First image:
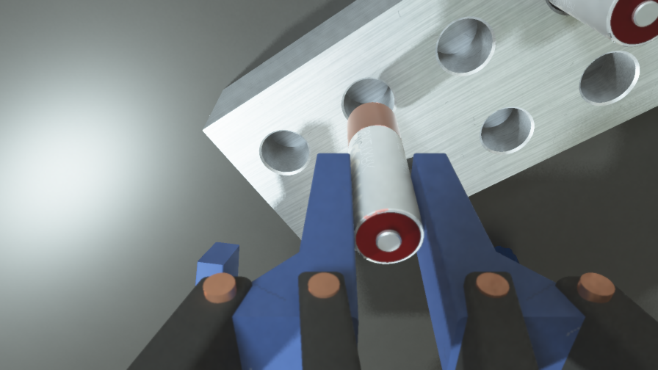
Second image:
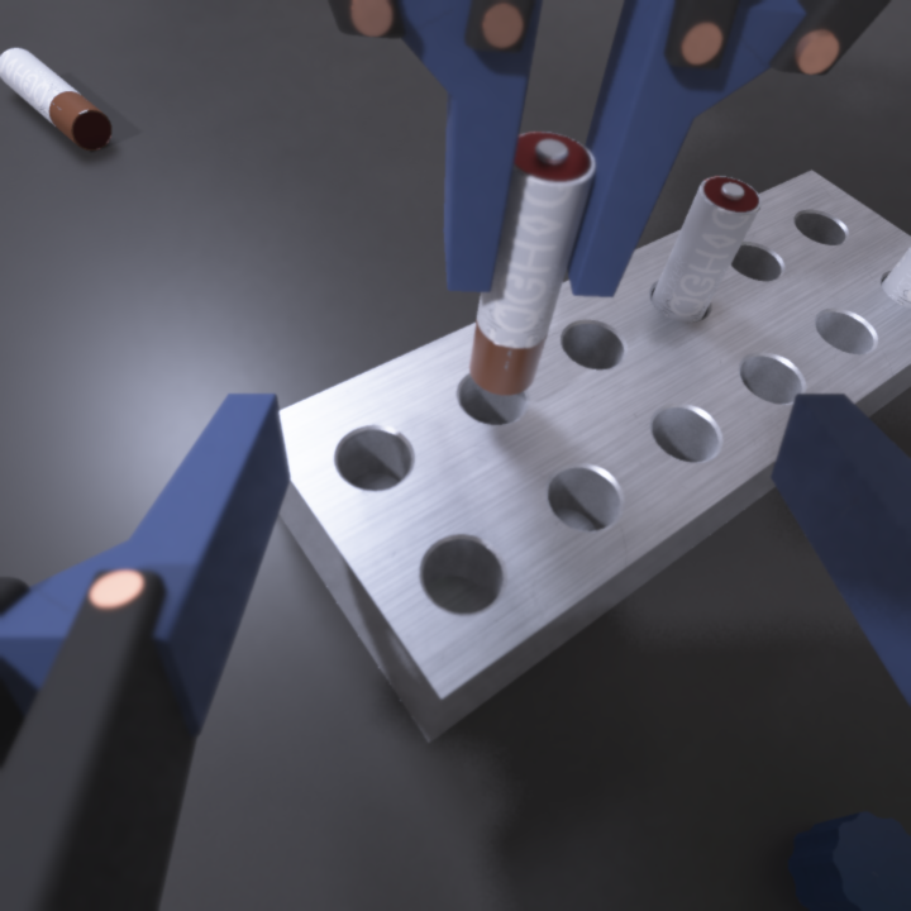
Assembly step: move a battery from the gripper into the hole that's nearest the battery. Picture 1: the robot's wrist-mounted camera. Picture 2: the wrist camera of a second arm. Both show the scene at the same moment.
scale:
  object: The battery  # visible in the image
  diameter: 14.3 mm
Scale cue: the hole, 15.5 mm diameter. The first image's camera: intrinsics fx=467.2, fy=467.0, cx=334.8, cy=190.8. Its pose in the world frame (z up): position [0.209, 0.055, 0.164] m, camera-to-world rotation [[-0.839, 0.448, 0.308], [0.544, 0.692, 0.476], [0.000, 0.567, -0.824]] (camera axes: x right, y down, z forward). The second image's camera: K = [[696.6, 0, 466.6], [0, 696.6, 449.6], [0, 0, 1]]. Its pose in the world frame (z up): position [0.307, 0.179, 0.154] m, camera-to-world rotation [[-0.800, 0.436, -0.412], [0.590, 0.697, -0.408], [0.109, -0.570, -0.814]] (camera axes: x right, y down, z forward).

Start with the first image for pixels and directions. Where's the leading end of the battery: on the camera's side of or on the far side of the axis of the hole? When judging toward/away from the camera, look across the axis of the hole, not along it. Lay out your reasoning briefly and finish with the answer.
The first image: tip at (371, 124), hole at (369, 103)
The second image: tip at (502, 370), hole at (493, 396)
Let g be the gap along the axis, d the offset away from the first image's camera, and s the offset to the right in the first image
s ≈ -0.1 mm
In the first image it looks 5.9 mm out along the axis: 0.41 g + 0.91 d = 5.9
In the second image it looks 5.7 mm out along the axis: 0.65 g - 0.7 d + 0.31 s = 5.7
Solving: g = 10.6 mm, d = 1.7 mm
So: far side
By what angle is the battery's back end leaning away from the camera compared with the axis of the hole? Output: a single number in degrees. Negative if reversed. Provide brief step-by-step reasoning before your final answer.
Tip at (371, 124)
50 mm back along its center line: (388, 238)
If it were straight, that would be at (388, 238)
The difference has a component of 0.0 px towards the camera
At about 3.86 px/mm, that's 0.0 / 3.86 = 0.0 mm
Its back end leans asin(0.0 / 50) = 0° that way
So: 0
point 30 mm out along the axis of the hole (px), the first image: (376, 153)
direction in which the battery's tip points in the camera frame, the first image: [0.00, -0.57, 0.82]
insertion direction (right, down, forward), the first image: [0.00, -0.57, 0.82]
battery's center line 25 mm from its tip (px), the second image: (522, 280)
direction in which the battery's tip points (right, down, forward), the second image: [-0.11, 0.57, 0.81]
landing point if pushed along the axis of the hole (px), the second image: (495, 401)
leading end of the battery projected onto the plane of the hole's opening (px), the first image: (369, 109)
